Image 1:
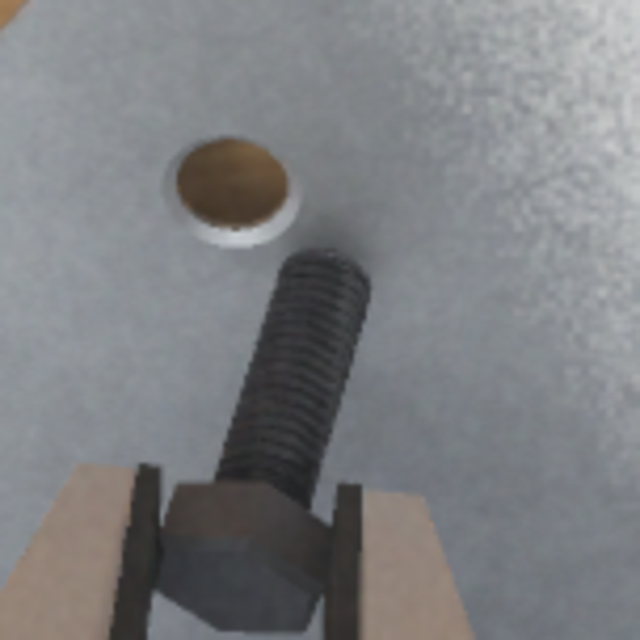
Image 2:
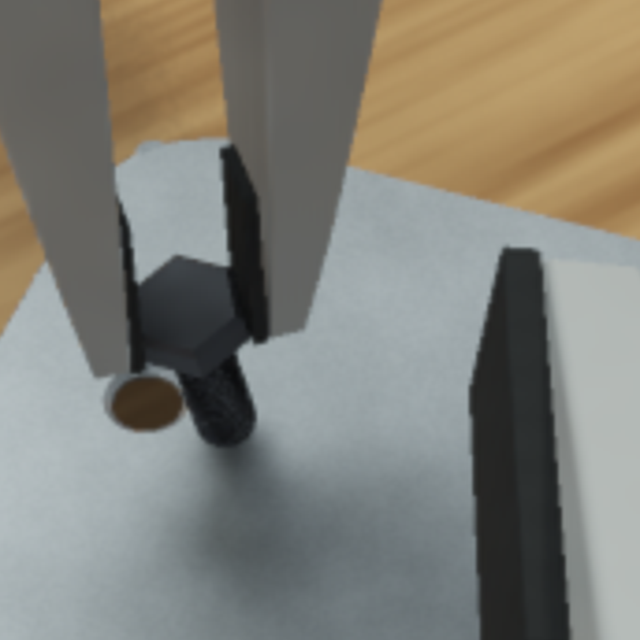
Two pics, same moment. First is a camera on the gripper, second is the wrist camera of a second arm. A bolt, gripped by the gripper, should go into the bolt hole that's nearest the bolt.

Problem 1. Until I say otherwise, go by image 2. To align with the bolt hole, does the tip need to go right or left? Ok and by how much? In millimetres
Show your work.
Tip at (226, 420), bolt hole at (146, 398)
Gap along the axis ≈ 1.0 mm
Pushed straight in, it lands at (226, 425)
Its miss has a component of 77.3 px right
Scale that way ≈ 7.99 px/mm
Offset = 77.3 / 7.99 = 9.7 mm
Answer: Left, 9.7 mm
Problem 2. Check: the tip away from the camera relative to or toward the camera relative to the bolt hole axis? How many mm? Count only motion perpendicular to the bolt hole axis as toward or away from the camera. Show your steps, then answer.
Image 2: tip at (226, 420), bolt hole at (146, 398)
Image 1: tip at (326, 278), bolt hole at (231, 192)
Let g be the gap along the axis, d the offset away from image 2's camera, and s the offset to the right in image 2
s ≈ 9.7 mm
In image 2 it looks -3.6 mm out along the axis: 0.63 g + 0.78 d - 0.02 s = -3.6
In image 1 it looks 6.0 mm out along the axis: 0.62 g - 0.78 d + 0.13 s = 6.0
Solving: g = 1.1 mm, d = -5.2 mm
Answer: Toward, 5.2 mm
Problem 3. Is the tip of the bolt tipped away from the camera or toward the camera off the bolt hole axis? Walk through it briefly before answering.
Tip at (226, 420)
30 mm back along its center line: (185, 306)
If it were straight, that would be at (217, 261)
The difference has a component of 38.0 px toward the camera
At about 6.46 px/mm, that's 38.0 / 6.46 = 5.9 mm
Its rear end leans asin(5.9 / 30) = 11° that way, so its tip points away from the camera
Answer: Away
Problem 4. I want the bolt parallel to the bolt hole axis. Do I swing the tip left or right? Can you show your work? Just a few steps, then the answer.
Tip at (226, 420)
30 mm back along its center line: (185, 306)
If it were straight, that would be at (217, 261)
The difference has a component of 34.7 px left
At about 8.64 px/mm, that's 34.7 / 8.64 = 4.0 mm
Its rear end leans asin(4.0 / 30) = 8° that way, so its tip points right
Answer: Left
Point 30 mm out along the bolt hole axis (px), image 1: (197, 466)
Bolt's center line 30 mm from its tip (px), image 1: (234, 584)
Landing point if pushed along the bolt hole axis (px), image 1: (327, 270)
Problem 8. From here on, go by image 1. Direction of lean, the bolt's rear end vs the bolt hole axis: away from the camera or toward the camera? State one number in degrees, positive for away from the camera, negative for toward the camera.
10
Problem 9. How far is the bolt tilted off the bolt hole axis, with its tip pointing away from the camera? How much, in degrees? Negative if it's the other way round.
-10
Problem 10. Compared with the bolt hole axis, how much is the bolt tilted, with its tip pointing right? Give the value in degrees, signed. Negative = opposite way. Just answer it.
10
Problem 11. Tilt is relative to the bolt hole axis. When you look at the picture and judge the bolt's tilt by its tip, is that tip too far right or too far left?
The tip is too far right.
